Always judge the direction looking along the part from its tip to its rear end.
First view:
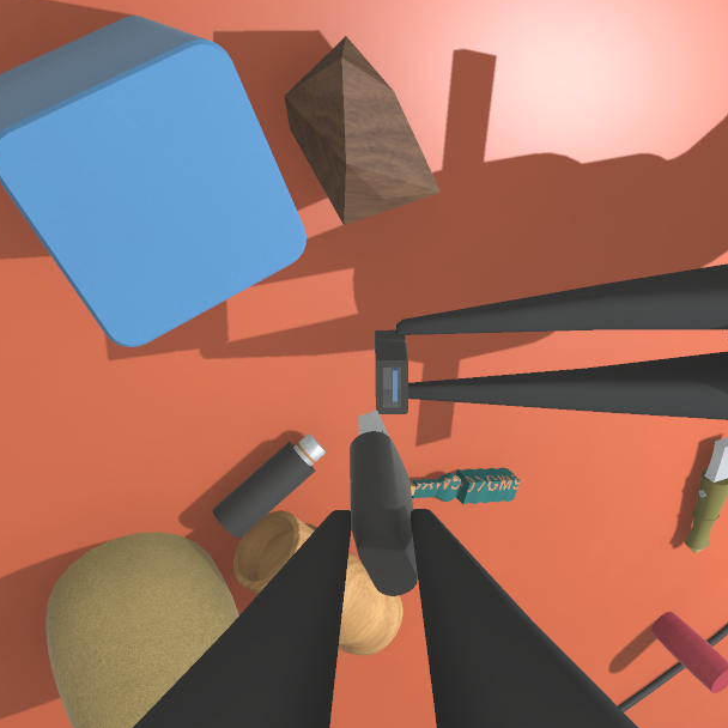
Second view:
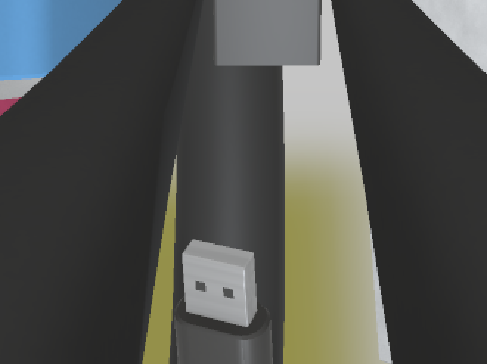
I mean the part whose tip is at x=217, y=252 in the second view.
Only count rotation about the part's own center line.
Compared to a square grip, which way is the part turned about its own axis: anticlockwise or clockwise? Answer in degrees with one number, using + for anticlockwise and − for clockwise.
-21
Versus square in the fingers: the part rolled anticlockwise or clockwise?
Clockwise
